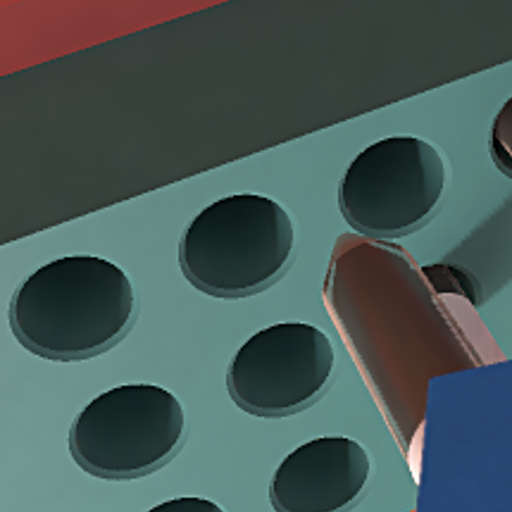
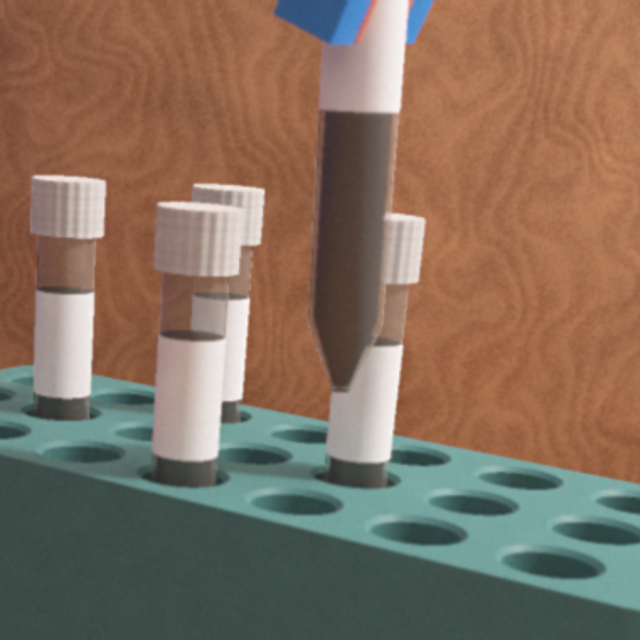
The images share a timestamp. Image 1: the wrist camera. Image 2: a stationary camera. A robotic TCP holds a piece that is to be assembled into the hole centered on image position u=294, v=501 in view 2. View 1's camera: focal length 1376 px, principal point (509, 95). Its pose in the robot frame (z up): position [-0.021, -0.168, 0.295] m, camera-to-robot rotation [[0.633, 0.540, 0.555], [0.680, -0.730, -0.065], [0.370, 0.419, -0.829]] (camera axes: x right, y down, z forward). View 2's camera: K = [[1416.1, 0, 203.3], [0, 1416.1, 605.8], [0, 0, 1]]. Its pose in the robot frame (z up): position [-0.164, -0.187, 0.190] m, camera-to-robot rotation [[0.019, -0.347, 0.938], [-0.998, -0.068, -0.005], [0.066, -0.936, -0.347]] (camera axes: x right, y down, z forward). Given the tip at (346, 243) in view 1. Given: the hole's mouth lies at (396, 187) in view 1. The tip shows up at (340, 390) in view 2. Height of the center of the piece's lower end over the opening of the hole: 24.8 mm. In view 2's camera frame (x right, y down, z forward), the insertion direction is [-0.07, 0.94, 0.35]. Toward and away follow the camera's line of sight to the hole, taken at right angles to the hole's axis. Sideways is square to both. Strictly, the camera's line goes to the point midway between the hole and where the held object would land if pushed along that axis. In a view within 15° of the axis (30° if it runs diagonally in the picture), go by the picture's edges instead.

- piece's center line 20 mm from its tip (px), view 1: (391, 319)
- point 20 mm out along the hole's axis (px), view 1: (438, 253)
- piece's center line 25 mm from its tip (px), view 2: (350, 242)
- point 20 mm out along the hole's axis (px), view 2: (303, 396)
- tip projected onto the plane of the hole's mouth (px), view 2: (326, 527)
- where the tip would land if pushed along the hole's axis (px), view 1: (301, 158)
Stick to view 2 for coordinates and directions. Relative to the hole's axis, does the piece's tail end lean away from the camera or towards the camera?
towards
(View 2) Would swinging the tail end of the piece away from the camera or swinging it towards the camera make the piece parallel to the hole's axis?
away
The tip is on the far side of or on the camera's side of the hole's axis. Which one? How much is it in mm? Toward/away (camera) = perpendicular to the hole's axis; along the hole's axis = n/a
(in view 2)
15.4 mm to the camera's side
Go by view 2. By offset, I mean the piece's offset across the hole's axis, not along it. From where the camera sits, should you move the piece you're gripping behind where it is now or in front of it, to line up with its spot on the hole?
Behind
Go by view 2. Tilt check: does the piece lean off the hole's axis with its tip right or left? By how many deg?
2° right
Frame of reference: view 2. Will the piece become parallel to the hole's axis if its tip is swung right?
no
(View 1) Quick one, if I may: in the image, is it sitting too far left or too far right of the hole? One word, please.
left
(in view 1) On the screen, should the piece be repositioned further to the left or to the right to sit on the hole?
It should be repositioned further to the right.
